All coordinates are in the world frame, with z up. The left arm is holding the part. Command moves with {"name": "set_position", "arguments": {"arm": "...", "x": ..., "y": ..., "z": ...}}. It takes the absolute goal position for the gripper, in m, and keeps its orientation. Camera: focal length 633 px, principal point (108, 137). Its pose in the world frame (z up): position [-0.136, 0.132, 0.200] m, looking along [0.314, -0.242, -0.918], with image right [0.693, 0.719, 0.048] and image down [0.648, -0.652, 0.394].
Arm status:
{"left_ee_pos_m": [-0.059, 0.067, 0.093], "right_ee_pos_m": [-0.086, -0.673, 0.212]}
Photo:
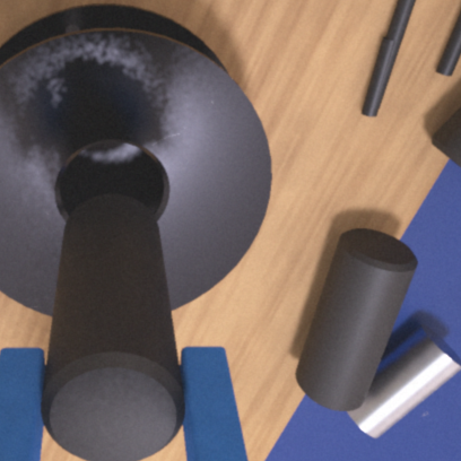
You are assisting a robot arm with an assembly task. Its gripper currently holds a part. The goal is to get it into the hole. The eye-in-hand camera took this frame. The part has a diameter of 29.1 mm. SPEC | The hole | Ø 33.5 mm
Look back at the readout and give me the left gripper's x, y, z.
[-0.059, 0.067, 0.093]
